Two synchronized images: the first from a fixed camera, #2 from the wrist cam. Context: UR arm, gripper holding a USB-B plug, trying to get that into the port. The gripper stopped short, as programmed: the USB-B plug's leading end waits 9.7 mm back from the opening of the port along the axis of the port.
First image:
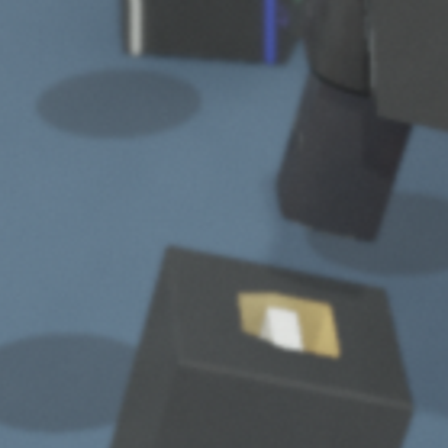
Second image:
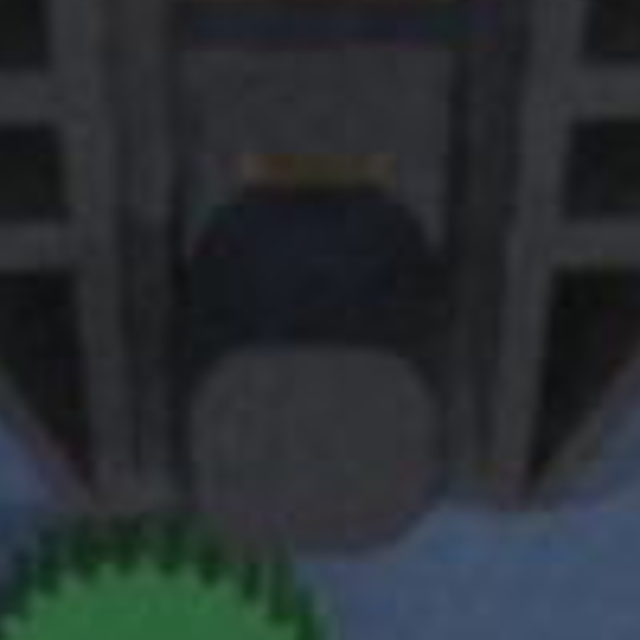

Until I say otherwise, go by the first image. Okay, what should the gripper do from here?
It's lined up and straight, so push it straight in.
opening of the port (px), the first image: x=287, y=321
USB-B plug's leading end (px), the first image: x=323, y=211
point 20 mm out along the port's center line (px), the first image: x=361, y=87
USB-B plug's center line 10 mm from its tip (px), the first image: x=360, y=91
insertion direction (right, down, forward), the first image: [-0.22, 0.79, 0.57]
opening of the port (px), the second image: x=312, y=225
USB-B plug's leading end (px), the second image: x=312, y=256
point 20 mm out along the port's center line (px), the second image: x=311, y=293
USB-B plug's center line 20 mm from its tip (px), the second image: x=311, y=334
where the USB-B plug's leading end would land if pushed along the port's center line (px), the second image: x=312, y=224
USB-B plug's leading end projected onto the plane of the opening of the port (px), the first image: x=288, y=321

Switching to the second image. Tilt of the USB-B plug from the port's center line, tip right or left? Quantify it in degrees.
0°
